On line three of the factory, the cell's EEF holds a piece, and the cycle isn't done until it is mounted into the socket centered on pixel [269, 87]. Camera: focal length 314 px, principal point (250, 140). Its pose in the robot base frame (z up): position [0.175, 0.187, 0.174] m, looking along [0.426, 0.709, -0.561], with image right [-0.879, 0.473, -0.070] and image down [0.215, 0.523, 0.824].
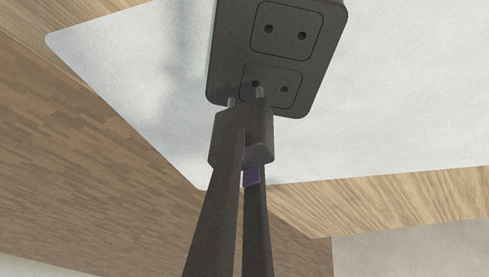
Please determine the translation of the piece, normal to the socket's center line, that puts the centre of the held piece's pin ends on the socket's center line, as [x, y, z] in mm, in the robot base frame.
[-13.0, 7.5, -0.6]

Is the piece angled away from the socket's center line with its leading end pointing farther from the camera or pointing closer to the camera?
closer

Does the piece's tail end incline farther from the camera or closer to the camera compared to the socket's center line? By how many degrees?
3° farther

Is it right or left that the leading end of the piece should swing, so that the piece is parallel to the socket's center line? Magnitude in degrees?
0°

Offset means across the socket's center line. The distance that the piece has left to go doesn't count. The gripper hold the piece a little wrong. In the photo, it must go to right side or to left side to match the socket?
Right side

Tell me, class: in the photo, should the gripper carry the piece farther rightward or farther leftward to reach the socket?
It should carry it farther rightward.

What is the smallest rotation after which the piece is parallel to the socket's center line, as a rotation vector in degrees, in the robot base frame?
[2, -2, 0]

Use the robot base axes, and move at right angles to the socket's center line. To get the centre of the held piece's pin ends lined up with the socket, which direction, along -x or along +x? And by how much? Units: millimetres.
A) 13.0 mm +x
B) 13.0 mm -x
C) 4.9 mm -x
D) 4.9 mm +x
B

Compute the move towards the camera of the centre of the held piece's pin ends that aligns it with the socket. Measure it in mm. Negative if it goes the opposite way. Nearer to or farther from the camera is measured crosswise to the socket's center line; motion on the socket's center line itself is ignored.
-0.7

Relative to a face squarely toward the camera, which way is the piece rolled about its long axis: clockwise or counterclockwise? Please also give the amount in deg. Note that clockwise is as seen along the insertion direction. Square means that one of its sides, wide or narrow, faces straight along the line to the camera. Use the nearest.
29° counterclockwise

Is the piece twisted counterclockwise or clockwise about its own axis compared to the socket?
counterclockwise

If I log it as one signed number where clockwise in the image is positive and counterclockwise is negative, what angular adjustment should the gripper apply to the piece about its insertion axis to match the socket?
37°

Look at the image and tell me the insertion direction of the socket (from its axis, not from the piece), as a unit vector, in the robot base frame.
[0.15, 0.18, -0.97]

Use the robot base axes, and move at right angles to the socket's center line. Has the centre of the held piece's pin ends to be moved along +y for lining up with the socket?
yes

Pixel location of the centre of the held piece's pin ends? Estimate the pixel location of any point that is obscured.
(245, 94)

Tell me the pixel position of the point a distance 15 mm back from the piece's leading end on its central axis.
(244, 110)

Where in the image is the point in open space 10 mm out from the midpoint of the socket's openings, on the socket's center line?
(270, 96)

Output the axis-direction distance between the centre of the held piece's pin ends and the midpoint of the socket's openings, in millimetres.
9.1

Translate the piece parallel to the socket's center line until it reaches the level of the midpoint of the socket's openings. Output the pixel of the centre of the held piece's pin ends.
(245, 85)

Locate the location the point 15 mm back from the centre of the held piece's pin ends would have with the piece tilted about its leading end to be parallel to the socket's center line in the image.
(244, 109)
